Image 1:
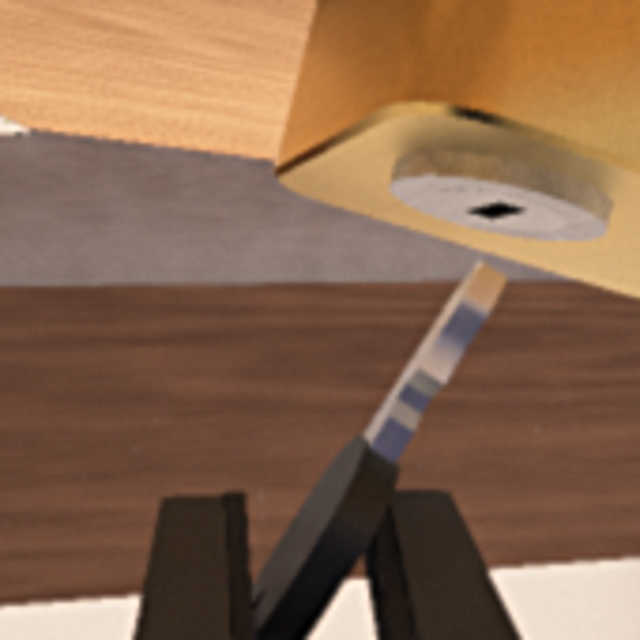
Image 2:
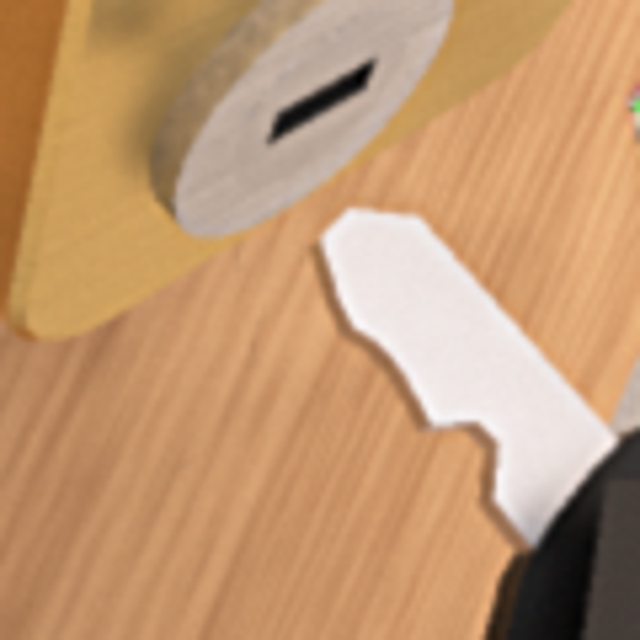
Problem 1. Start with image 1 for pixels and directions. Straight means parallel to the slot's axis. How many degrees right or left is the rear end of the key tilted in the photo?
19° left.
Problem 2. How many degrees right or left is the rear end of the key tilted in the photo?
19° left.
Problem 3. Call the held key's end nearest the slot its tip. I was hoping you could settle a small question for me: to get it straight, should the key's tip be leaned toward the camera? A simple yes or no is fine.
No
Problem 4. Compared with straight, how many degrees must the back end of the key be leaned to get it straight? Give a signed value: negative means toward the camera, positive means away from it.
-2°
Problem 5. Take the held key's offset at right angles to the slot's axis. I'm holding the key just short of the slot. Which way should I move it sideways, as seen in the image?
Left.
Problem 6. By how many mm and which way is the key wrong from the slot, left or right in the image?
1.0 mm right
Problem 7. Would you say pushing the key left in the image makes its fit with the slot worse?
No
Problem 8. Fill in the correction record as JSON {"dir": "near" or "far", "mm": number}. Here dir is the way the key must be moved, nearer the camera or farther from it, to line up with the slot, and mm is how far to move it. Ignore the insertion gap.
{"dir": "far", "mm": 4.8}
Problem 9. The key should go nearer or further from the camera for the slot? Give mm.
Further, 4.8 mm.
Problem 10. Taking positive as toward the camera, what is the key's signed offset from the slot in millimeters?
+4.8 mm
